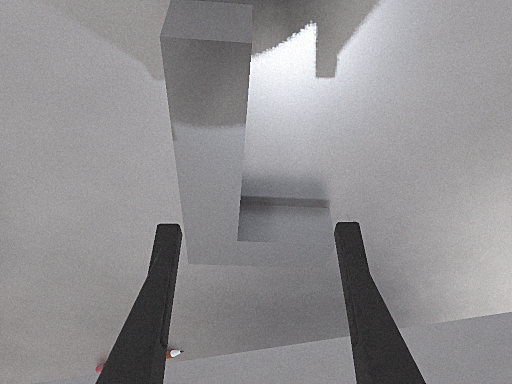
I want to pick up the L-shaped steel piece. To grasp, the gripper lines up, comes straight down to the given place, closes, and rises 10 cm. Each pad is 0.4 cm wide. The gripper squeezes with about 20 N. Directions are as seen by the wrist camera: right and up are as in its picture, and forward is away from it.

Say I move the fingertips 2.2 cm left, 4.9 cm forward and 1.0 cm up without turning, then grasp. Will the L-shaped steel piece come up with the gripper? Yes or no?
Yes

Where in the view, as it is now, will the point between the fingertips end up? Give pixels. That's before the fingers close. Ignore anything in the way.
(207, 196)

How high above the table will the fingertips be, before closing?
1.5 cm

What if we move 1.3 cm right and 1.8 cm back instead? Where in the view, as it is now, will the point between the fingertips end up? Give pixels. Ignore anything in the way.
(307, 234)

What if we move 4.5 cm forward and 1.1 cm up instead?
(257, 193)
